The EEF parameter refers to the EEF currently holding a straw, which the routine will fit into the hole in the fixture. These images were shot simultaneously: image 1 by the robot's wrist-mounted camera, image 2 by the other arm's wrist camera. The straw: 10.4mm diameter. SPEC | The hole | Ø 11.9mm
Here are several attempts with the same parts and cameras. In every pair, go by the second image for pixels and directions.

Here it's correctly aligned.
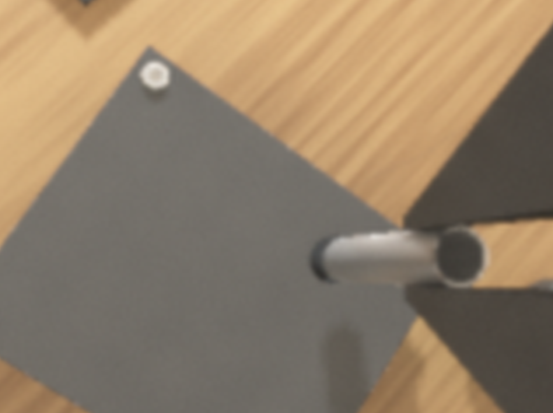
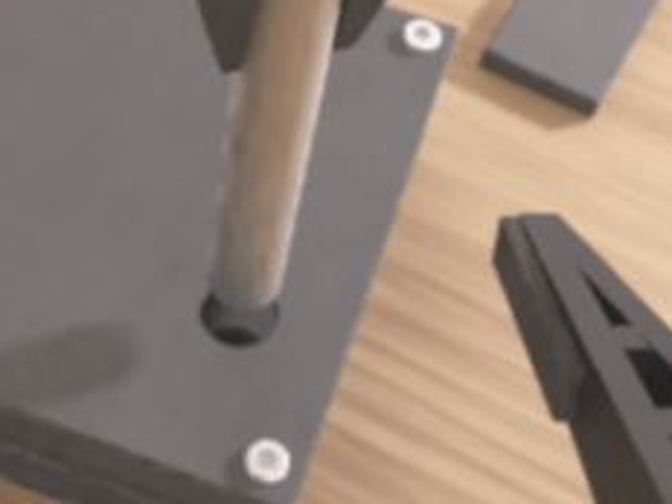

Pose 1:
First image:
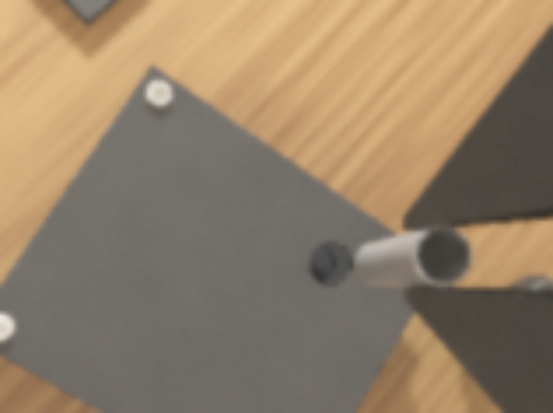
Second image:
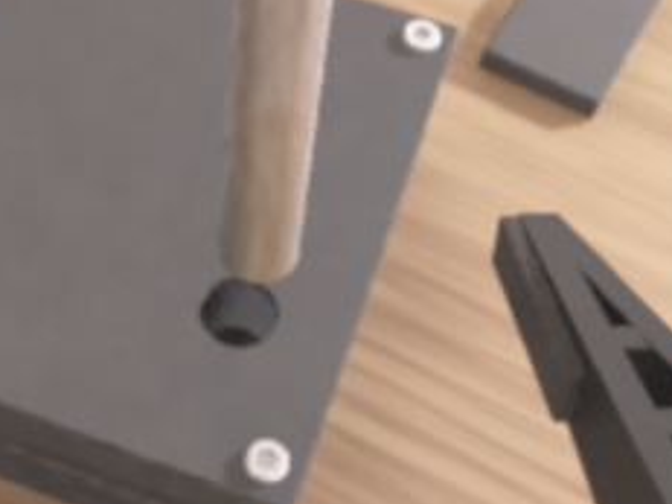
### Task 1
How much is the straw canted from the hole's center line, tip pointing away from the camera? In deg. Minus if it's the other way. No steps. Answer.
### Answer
-9
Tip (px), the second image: [258, 252]
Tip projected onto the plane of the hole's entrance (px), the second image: [243, 335]

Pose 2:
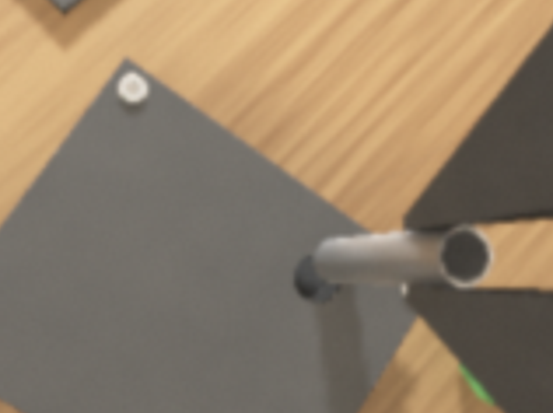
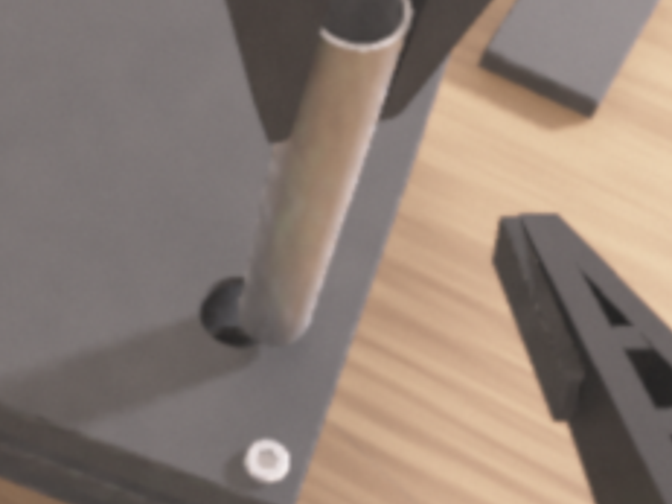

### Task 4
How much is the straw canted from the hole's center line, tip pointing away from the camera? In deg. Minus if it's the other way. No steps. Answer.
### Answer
3
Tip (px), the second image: [273, 313]
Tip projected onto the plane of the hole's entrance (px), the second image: [271, 325]

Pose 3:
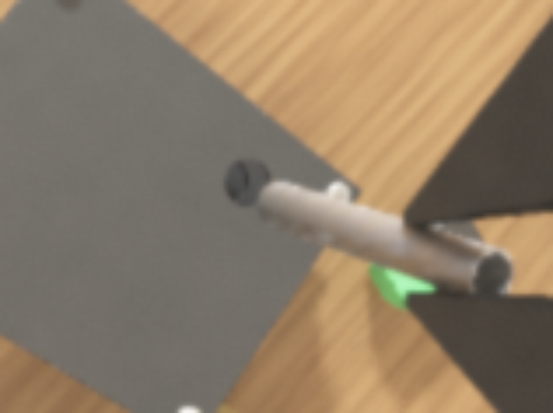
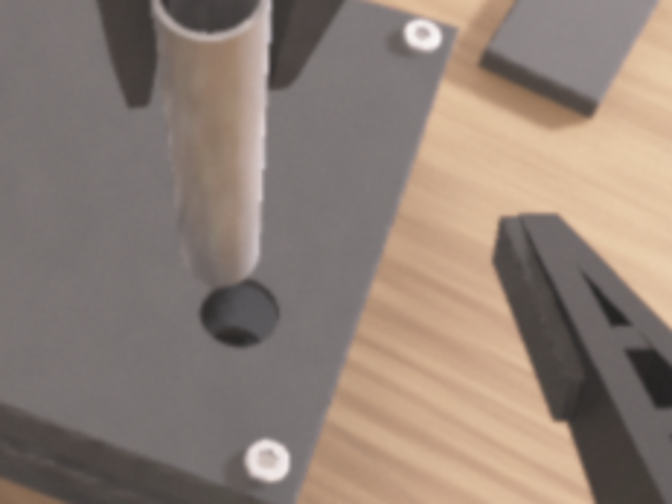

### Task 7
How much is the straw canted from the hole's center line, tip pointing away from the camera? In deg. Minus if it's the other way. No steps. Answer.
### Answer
12
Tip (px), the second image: [220, 250]
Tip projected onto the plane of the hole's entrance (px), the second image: [211, 317]

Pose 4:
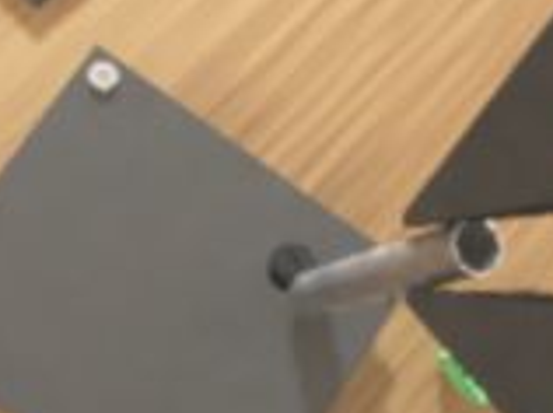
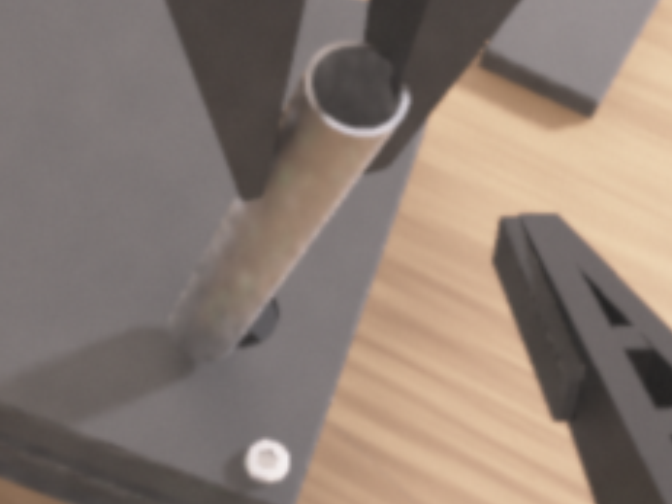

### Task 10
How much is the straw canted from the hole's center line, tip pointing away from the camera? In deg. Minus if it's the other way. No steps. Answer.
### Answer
7
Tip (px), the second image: [204, 327]
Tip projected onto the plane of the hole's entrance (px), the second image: [202, 339]

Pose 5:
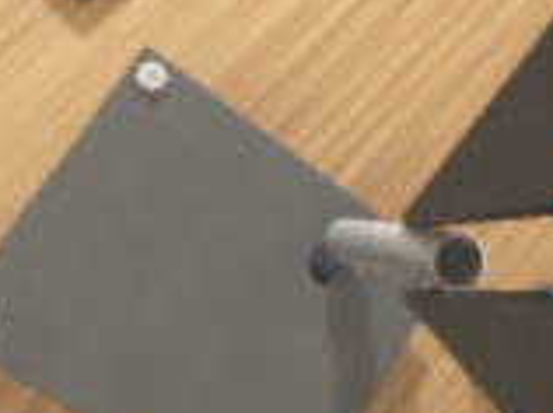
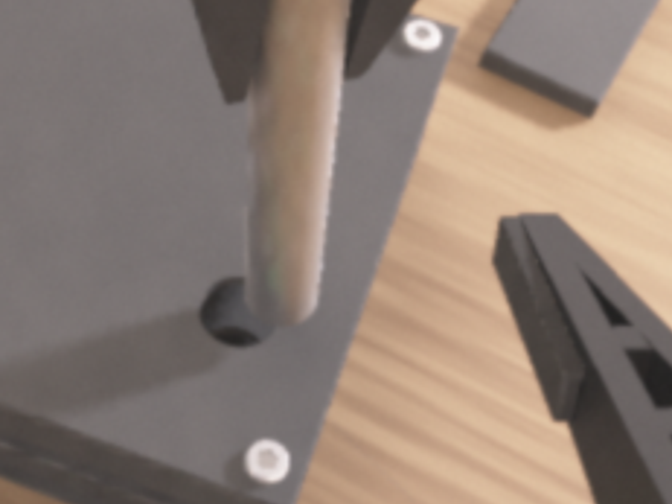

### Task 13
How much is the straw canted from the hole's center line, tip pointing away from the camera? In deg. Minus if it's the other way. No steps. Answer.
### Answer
1
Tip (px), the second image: [281, 295]
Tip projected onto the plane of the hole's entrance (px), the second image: [277, 314]
